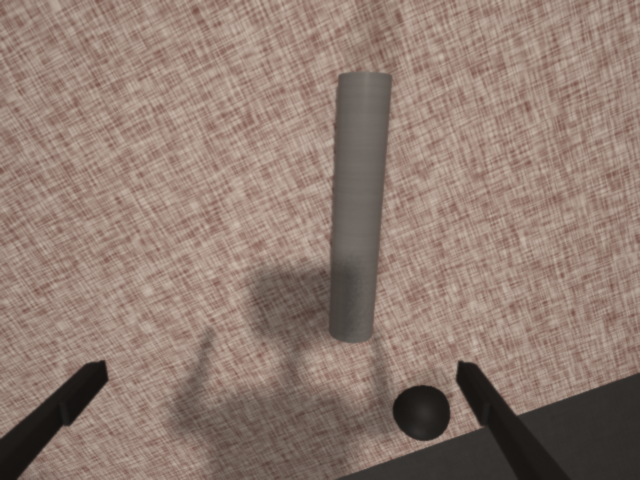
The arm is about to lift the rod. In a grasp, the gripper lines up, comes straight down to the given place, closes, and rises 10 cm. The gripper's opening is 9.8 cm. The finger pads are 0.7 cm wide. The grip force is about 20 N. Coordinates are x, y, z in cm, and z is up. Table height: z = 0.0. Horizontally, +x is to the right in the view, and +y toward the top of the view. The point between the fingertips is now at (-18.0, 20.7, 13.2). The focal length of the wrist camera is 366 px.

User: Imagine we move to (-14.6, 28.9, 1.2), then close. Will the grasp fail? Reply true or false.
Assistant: false

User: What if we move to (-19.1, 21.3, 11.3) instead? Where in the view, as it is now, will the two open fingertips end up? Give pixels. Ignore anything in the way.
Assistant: (104, 317) and (405, 318)

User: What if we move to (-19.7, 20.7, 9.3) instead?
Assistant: (120, 306) and (376, 306)

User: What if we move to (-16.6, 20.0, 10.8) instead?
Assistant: (189, 344) and (469, 344)

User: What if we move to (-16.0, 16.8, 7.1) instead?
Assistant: (236, 359) and (444, 360)

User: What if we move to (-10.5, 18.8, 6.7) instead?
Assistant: (353, 318) and (563, 318)

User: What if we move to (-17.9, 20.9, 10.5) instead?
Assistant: (153, 316) and (434, 317)

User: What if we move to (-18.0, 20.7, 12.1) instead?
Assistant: (126, 347) and (443, 347)
